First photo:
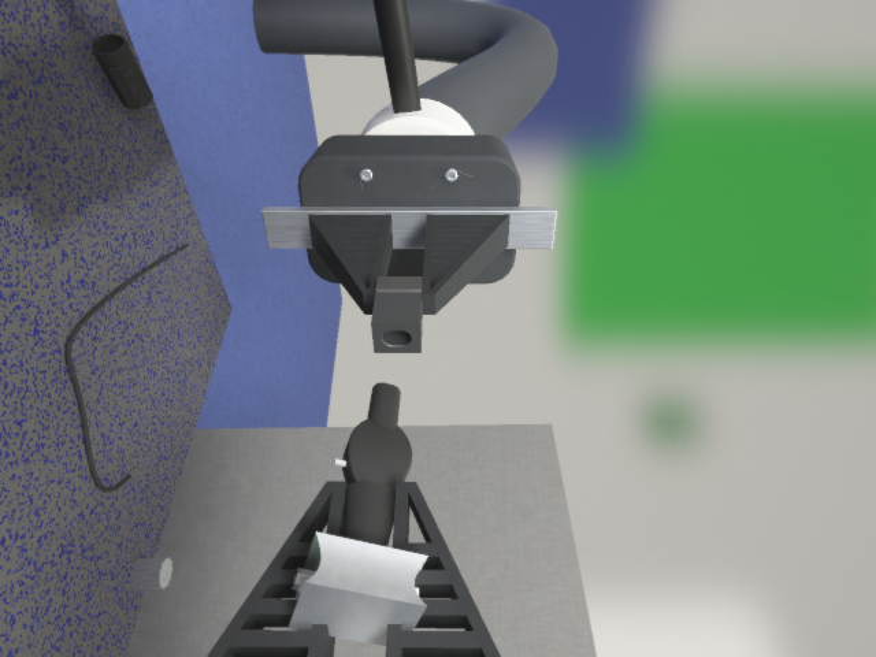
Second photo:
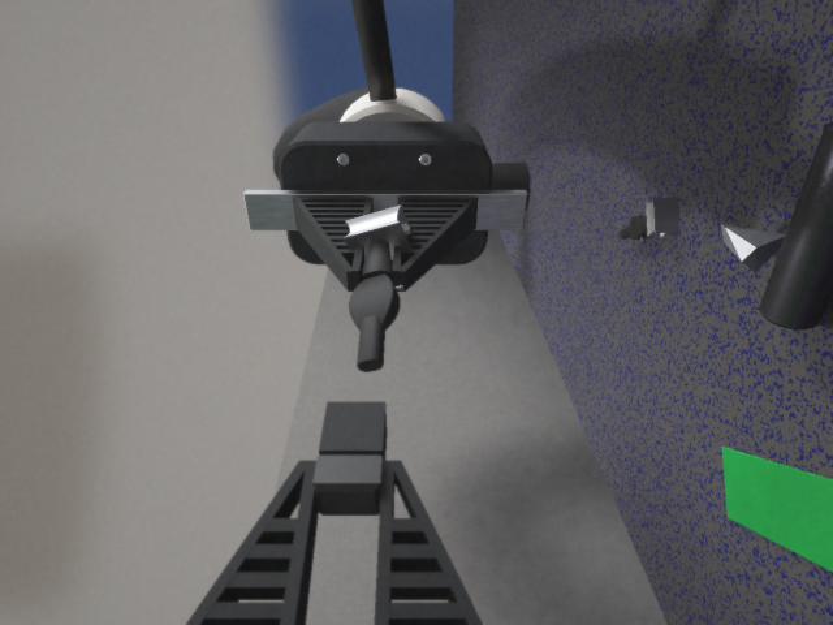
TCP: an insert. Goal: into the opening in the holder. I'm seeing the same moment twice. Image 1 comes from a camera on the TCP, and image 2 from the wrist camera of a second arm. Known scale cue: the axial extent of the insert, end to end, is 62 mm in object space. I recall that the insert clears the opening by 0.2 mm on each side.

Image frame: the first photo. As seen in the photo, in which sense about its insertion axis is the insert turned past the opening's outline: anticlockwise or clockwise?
clockwise

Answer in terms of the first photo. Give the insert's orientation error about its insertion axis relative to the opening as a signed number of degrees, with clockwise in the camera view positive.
19°

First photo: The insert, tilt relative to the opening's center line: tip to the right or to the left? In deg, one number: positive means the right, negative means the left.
1

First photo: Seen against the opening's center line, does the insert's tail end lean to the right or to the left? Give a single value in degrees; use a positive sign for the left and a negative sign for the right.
1

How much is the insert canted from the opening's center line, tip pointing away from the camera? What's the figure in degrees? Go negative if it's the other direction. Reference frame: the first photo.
9

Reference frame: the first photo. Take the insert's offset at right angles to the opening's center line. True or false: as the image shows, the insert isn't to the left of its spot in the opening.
False

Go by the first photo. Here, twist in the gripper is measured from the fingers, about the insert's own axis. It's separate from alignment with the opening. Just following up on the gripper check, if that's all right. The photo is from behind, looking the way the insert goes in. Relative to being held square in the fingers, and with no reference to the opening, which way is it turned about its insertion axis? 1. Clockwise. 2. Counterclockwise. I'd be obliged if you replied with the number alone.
1

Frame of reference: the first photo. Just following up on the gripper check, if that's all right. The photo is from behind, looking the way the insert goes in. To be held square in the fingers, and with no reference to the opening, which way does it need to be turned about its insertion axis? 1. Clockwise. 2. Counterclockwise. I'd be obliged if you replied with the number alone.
2

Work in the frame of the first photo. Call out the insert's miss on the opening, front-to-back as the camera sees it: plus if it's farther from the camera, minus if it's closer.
+1 mm

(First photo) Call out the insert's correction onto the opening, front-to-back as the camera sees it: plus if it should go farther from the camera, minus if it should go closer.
-1 mm

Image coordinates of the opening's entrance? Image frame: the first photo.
[396, 338]

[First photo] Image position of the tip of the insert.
[386, 390]

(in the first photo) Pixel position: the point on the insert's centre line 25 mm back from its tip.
[377, 460]

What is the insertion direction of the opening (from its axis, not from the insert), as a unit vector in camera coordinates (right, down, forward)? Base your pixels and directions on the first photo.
[0.01, -0.67, 0.74]

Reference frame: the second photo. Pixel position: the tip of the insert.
[369, 366]

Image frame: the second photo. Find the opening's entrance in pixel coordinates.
[358, 417]

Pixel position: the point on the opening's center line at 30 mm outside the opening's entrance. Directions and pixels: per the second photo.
[367, 338]

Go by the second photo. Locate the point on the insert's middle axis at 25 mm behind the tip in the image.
[374, 302]

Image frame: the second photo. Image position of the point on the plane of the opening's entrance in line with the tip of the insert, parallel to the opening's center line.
[364, 420]

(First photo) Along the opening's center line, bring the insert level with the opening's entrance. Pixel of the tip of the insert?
[391, 341]

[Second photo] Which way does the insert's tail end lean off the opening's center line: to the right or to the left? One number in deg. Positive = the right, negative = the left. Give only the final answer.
-1
